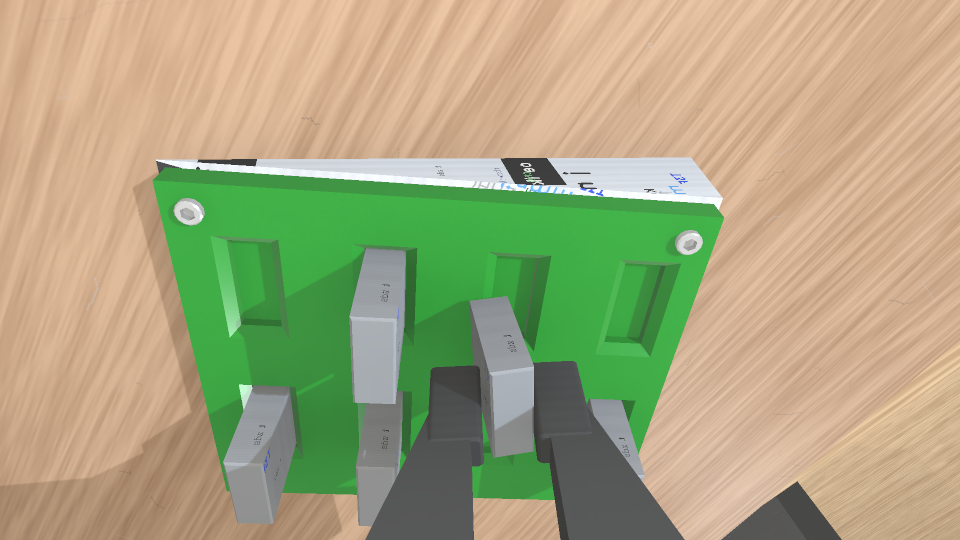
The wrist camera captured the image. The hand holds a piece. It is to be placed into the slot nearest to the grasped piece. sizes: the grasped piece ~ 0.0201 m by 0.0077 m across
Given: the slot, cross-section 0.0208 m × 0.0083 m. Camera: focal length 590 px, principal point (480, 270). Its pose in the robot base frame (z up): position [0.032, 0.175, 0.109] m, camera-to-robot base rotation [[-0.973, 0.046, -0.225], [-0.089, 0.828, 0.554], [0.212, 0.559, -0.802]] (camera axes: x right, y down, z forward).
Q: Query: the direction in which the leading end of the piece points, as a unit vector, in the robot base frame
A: [-0.06, 0.08, -0.99]

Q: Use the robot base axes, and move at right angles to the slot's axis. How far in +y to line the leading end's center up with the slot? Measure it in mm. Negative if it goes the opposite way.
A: -8.0

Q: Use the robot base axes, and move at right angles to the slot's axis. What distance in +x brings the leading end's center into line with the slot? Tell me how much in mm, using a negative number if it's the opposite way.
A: -3.9

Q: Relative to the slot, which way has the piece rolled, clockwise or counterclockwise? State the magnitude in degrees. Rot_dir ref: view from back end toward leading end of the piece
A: 7° counterclockwise

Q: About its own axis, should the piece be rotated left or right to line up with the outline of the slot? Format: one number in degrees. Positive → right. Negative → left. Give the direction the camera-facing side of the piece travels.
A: 7

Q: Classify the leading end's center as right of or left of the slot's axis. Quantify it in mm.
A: 5.3 mm left

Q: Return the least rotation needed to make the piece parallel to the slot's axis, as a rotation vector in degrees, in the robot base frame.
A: [-5, 7, 1]

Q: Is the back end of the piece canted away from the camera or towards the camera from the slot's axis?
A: Towards

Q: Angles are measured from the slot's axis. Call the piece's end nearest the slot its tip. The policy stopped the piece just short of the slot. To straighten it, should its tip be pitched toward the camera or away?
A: Its tip should be pitched toward the camera.

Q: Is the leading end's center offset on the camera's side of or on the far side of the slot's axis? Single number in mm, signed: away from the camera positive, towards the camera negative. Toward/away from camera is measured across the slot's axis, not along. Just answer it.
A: 7.1

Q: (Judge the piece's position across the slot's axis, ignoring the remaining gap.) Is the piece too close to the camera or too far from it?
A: Too far

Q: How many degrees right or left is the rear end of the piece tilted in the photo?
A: 8° right.

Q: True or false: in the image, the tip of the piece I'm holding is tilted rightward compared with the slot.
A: False
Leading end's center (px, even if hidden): (489, 337)
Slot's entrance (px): (512, 304)
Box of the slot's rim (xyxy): [487, 261, 539, 344]
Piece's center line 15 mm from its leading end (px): (503, 384)
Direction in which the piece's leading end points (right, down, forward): [-0.16, -0.49, 0.86]
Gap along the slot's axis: 1.3 mm
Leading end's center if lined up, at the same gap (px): (512, 308)
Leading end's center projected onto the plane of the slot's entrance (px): (489, 333)
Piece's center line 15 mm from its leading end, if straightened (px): (493, 389)
